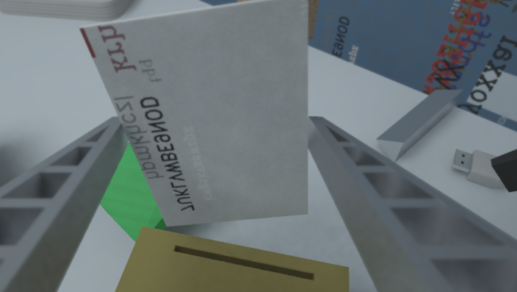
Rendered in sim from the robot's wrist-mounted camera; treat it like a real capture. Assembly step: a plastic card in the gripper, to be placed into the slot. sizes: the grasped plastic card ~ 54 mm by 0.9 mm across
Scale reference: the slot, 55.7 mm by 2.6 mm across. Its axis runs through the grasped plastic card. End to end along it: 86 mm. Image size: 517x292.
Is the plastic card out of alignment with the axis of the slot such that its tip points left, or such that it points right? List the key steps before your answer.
Tip at (236, 219)
50 mm back along its center line: (214, 123)
If it were straight, that would be at (238, 124)
The difference has a component of 23.8 px left
At about 3.41 px/mm, that's 23.8 / 3.41 = 7.0 mm
Its rear end leans asin(7.0 / 50) = 8° that way, so its tip points right
So: right

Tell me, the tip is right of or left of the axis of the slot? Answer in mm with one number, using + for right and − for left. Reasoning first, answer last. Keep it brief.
Tip at (236, 219), slot at (242, 261)
Gap along the axis ≈ 16.9 mm
Pushed straight in, it lands at (235, 242)
Its miss has a component of 7.6 px left
Scale that way ≈ 2.49 px/mm
Offset = 7.6 / 2.49 = 3.1 mm
So: -3.1

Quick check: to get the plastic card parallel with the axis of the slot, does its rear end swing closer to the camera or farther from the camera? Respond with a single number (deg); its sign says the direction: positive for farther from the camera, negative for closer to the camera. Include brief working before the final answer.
If it were straight, the plastic card would be seen about 33° from end-on
It's seen about 34° from end-on
Its rear end leans 34 - 33 = 1° farther from the camera, so its tip points closer to the camera
So: -1

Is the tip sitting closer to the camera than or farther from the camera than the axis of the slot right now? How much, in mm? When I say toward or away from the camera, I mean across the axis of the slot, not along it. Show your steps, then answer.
Tip at (236, 219), slot at (242, 261)
Gap along the axis ≈ 16.9 mm
Pushed straight in, it lands at (235, 242)
Its miss has a component of 18.4 px farther from the camera
Scale that way ≈ 2.3 px/mm
Offset = 18.4 / 2.3 = 8.0 mm
So: 8.0 mm farther

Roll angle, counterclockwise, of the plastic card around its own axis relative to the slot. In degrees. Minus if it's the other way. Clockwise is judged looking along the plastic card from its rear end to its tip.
13

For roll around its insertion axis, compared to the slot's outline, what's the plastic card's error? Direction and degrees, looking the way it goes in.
Counterclockwise 13°
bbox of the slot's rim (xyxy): [174, 244, 314, 279]
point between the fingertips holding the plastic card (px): (217, 130)
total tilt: 8 degrees
